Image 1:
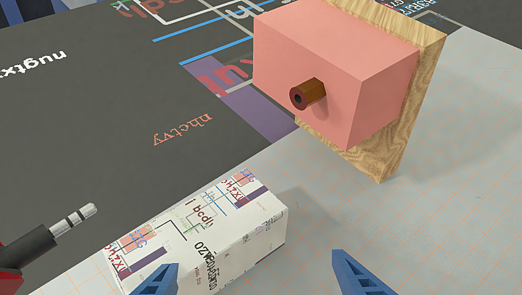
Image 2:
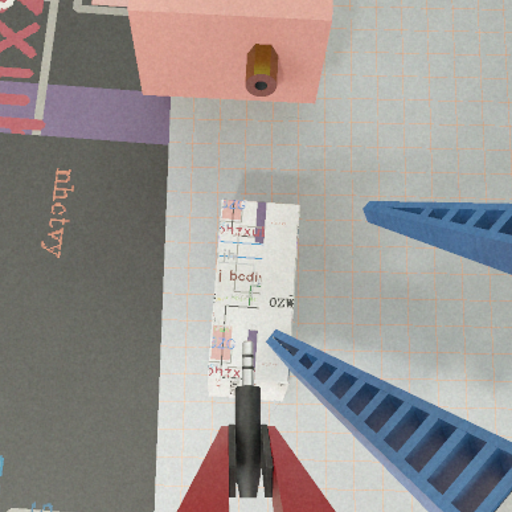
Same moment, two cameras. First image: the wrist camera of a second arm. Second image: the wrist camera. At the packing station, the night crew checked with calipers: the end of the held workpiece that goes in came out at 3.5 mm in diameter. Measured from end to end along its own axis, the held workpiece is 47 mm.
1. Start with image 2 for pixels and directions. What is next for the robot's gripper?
Swing the held workpiece's back end 3.1 degrees left and 3.8 degrees toward the camera, pivoting on its tip. Then push it straight in.
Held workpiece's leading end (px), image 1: (94, 206)
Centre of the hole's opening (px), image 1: (298, 98)
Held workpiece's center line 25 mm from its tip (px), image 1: (12, 258)
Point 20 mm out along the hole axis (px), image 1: (259, 119)
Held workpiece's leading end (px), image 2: (247, 341)
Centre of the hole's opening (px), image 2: (261, 85)
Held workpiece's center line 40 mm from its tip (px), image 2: (248, 475)
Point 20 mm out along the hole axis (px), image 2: (258, 143)
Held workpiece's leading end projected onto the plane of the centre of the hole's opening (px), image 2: (260, 85)
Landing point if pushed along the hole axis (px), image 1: (297, 98)
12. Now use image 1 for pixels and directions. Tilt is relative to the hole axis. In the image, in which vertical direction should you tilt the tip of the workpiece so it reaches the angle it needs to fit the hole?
Down
